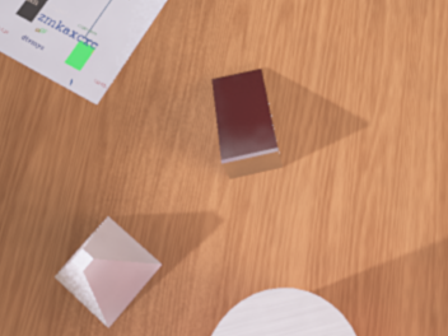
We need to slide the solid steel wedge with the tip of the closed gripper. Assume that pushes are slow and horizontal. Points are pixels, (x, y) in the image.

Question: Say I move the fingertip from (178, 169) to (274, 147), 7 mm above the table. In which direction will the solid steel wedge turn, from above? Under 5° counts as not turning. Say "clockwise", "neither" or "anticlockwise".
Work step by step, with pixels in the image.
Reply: In the image, it goes mostly right.
The center of mass is at (247, 131).
The push's line passes below the center of mass.
Pushing right, below the center of mass, turns it counterclockwise.
Answer: anticlockwise
